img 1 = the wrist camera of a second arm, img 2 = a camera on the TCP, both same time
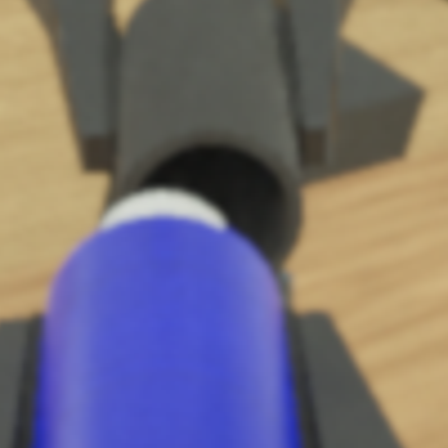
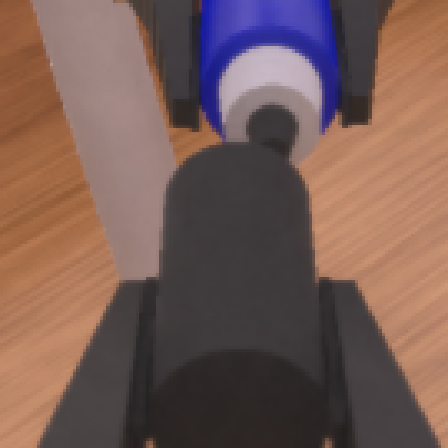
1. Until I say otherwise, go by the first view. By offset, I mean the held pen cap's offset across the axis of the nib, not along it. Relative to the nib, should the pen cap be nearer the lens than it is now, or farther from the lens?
Nearer
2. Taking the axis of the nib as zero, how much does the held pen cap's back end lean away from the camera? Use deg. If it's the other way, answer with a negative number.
0
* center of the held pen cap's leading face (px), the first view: [211, 216]
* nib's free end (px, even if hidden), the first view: [161, 223]
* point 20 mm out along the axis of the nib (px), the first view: [159, 146]
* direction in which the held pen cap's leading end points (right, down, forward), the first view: [0.05, 0.47, -0.88]
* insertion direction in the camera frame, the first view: [0.05, 0.47, -0.88]
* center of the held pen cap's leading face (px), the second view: [237, 206]
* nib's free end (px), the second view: [273, 153]
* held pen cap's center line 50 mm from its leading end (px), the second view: [239, 419]
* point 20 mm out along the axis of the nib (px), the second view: [277, 221]
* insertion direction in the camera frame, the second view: [-0.05, -0.55, 0.83]
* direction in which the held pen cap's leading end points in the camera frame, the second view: [-0.05, -0.56, 0.83]
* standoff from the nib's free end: 9 mm
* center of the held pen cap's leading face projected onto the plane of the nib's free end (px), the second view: [236, 176]
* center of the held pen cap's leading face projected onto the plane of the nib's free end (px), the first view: [213, 253]
